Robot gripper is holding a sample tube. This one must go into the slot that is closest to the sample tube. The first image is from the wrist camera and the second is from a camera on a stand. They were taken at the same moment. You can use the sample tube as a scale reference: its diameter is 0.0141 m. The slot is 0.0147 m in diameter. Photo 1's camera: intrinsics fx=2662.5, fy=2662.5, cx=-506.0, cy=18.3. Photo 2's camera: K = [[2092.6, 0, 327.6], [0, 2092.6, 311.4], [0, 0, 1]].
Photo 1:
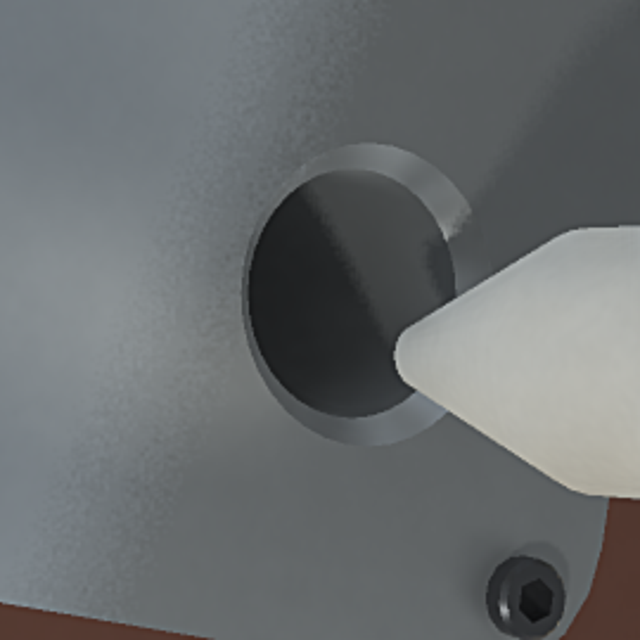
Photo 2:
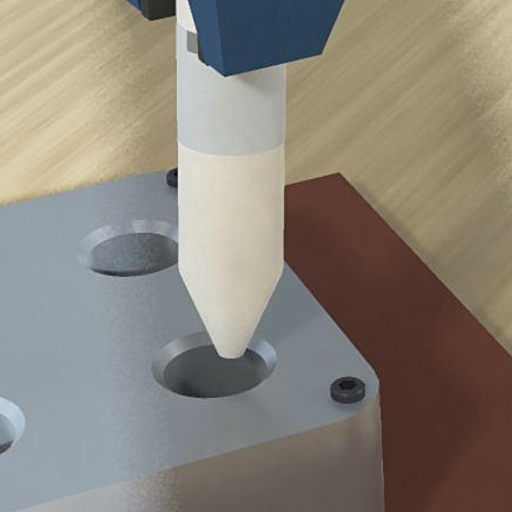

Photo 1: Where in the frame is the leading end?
(417, 356)
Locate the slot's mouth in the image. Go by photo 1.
(369, 294)
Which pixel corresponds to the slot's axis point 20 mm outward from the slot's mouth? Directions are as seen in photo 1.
(619, 315)
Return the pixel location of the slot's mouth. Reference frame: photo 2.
(214, 363)
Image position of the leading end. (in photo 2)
(230, 352)
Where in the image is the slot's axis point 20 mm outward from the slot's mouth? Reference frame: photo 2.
(202, 238)
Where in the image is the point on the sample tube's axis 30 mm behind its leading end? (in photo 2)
(231, 149)
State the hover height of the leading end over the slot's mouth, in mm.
3 mm
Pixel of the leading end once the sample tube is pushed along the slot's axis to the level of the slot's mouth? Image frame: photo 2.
(232, 371)
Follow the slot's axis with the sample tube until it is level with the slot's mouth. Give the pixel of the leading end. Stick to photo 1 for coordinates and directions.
(383, 352)
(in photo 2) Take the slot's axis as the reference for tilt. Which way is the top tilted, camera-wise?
Away from the camera.
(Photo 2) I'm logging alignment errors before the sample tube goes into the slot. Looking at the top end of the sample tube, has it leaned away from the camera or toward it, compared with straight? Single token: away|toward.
away
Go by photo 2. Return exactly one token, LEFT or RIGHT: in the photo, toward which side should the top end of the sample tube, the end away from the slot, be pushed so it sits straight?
LEFT
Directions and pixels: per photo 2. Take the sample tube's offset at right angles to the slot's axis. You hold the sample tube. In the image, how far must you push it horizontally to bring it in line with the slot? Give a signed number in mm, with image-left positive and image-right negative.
+2 mm
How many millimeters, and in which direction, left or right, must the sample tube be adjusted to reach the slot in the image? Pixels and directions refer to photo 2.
2 mm, left
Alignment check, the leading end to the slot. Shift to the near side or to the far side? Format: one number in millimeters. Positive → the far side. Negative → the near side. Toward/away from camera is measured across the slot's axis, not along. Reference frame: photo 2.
3
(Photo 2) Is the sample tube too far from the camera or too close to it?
Too close to the camera, by 3 mm.
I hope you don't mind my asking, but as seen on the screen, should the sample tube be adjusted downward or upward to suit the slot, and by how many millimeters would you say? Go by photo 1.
Upward, 3 mm
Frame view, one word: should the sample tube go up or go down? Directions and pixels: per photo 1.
up
